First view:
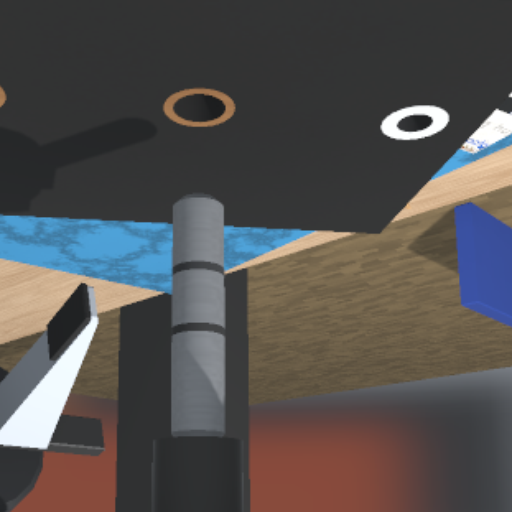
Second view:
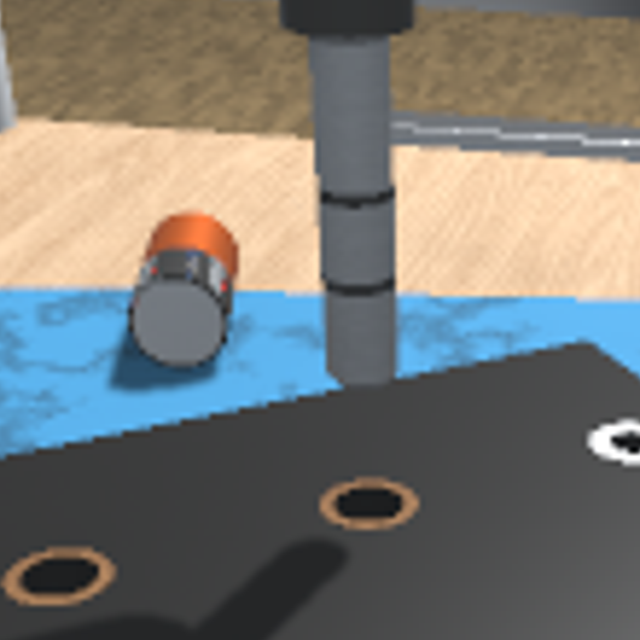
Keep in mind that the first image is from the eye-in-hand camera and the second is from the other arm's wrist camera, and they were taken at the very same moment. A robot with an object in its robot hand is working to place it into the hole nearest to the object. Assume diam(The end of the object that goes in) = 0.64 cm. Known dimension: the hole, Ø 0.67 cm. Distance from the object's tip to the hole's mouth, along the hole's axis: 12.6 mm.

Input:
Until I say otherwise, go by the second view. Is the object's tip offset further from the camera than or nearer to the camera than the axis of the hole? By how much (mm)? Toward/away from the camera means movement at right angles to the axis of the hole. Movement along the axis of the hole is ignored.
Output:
0.1 mm nearer
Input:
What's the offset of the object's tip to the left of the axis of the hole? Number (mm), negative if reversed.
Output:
0.1
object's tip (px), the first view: (198, 201)
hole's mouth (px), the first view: (199, 108)
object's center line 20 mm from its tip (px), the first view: (198, 357)
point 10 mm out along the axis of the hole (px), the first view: (199, 181)
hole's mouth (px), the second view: (369, 504)
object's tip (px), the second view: (363, 379)
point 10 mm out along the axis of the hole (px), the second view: (365, 406)
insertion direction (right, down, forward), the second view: [-0.02, 0.84, 0.55]
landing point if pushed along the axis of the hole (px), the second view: (368, 504)
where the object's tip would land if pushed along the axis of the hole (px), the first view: (198, 108)
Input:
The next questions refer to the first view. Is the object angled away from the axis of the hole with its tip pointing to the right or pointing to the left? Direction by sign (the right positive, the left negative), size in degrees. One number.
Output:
0
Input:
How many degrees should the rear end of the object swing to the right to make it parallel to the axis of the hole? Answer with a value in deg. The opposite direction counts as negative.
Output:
0
